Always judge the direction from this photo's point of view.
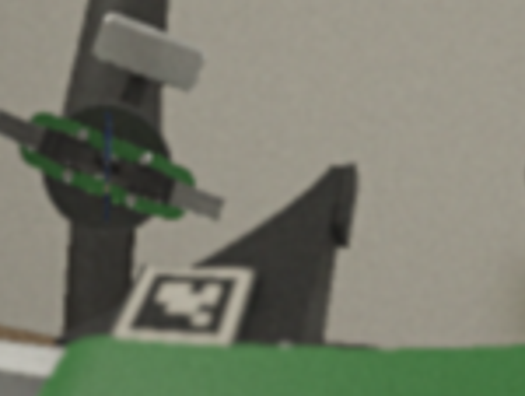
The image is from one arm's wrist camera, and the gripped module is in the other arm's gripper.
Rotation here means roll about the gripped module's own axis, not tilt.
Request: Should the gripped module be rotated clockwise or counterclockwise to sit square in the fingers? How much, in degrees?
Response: clockwise, 20 degrees
